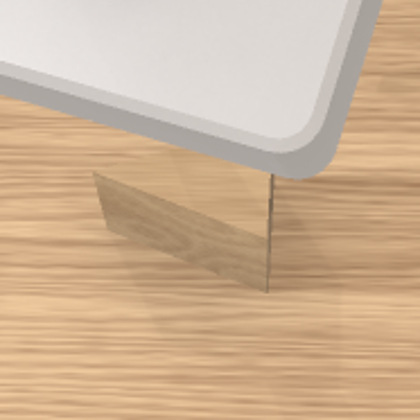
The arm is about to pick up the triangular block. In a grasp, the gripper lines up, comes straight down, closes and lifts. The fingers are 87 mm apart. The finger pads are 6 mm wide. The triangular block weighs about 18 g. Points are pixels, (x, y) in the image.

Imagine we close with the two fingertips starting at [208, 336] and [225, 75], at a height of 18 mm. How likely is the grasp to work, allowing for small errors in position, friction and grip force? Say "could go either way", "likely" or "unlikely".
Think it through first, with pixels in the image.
Way in: clear.
The fingers overlap it by 13 mm from their tips.
Width at the pads: 28 mm
Once gripped, the pads press on it about 20° from head-on.
Weight: about 18 g
Center of mass: [213, 206], 1 mm horizontally from the middle of where it's gripped
The pads can hold that.
Answer: likely
